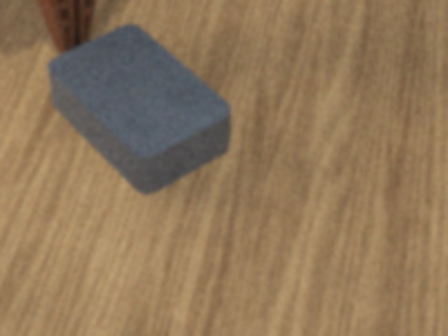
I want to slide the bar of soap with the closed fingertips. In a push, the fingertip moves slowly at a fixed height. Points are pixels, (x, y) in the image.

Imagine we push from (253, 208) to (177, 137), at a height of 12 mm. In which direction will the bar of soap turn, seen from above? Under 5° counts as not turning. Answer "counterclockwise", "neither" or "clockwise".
neither
